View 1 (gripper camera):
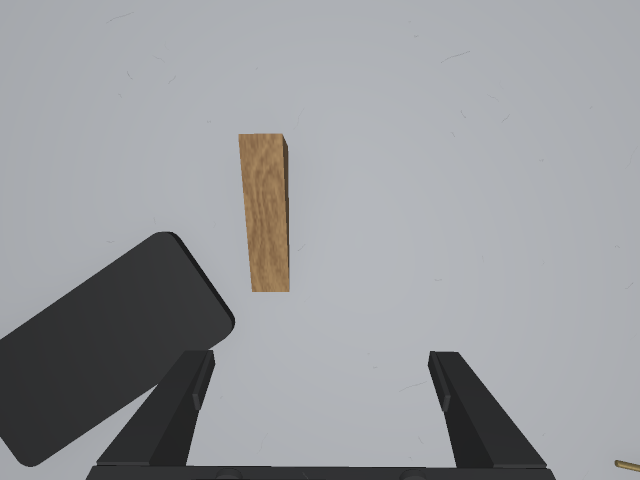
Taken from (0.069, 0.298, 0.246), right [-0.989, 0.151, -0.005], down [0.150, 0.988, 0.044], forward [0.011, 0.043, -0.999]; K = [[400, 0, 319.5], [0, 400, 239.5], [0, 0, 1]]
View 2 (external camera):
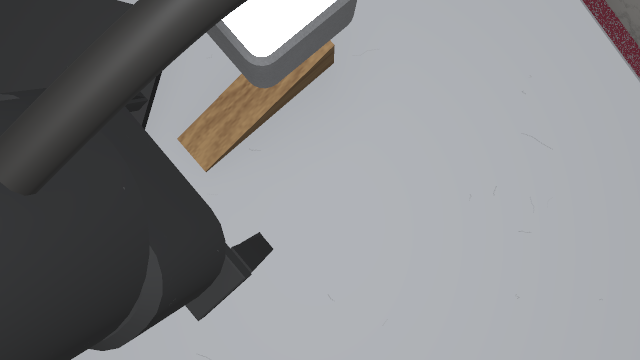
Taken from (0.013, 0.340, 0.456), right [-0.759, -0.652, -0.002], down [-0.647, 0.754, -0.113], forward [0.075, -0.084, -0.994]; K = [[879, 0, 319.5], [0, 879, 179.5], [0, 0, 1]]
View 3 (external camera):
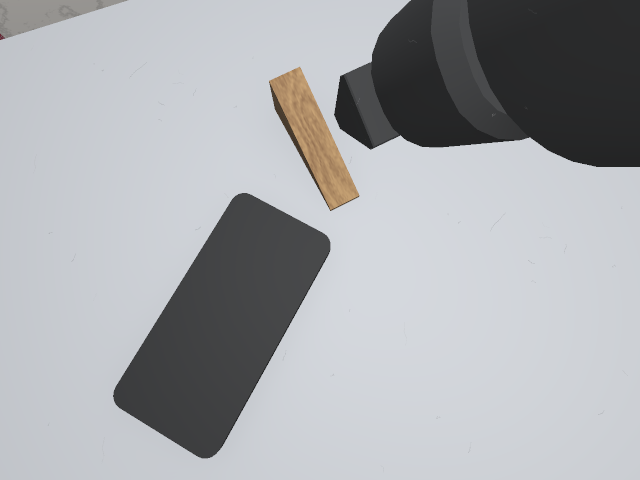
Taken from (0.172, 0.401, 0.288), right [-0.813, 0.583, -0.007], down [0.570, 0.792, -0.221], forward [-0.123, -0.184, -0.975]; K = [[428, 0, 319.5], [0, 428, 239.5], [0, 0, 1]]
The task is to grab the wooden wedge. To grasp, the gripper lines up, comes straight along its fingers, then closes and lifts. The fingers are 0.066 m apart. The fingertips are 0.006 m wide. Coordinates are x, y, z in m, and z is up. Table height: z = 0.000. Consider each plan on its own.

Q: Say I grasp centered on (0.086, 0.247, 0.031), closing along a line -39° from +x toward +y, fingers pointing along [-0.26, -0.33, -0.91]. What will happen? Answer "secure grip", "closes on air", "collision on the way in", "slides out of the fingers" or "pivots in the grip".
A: slides out of the fingers

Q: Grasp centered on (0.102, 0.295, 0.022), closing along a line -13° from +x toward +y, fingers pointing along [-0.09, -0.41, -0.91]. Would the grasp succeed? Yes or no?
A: No

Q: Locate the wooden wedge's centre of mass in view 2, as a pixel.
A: (272, 80)
